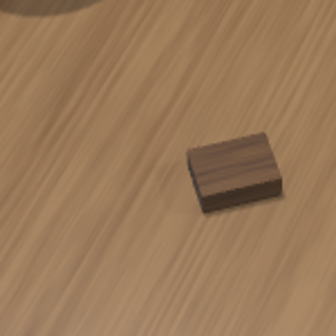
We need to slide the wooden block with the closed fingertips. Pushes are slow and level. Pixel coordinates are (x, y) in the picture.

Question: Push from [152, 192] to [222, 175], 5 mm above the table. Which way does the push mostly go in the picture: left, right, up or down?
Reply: right

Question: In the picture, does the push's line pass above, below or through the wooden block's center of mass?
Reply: Through it

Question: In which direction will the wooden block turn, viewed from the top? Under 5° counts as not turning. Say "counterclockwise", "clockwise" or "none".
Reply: none
